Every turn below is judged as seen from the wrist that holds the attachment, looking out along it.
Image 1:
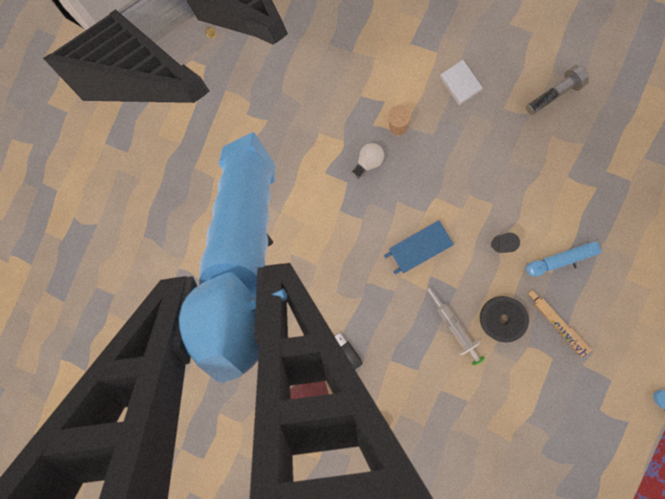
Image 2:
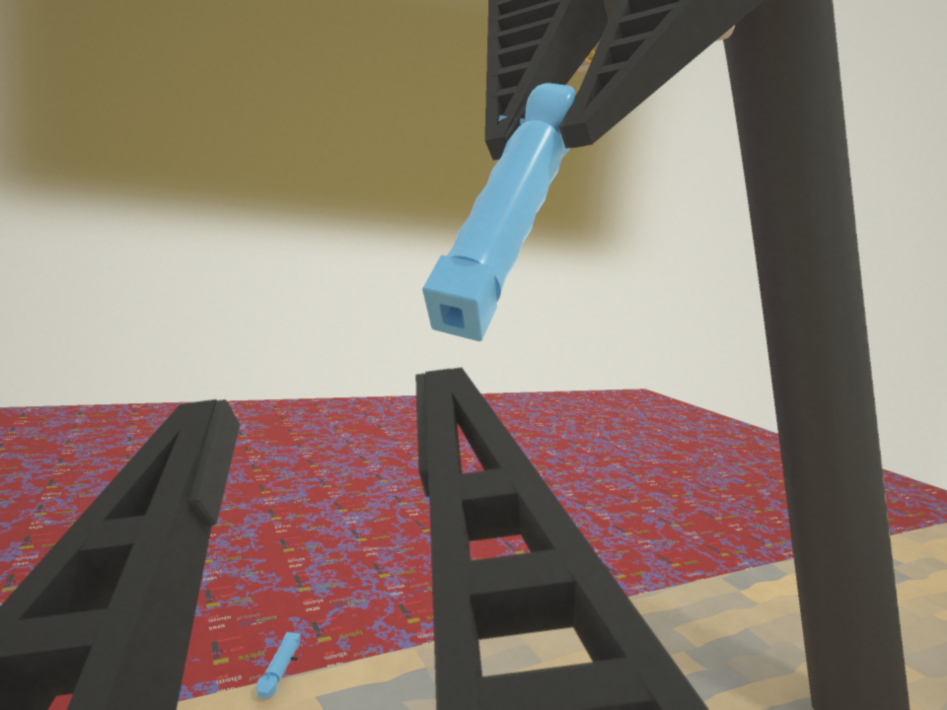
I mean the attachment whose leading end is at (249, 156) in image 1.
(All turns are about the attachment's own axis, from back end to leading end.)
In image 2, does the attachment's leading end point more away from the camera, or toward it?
toward
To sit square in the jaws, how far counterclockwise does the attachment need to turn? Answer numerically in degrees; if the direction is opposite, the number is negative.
-20
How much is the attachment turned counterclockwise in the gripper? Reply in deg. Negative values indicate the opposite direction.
20
